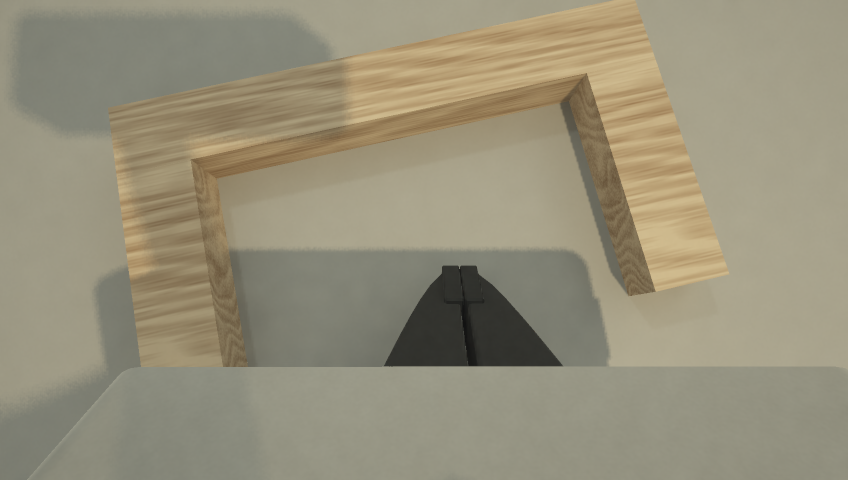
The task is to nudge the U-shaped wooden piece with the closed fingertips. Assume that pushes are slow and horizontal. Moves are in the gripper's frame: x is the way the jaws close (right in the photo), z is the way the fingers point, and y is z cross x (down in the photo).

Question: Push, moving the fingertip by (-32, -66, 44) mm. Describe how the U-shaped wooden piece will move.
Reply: It slides along with almost no turn.
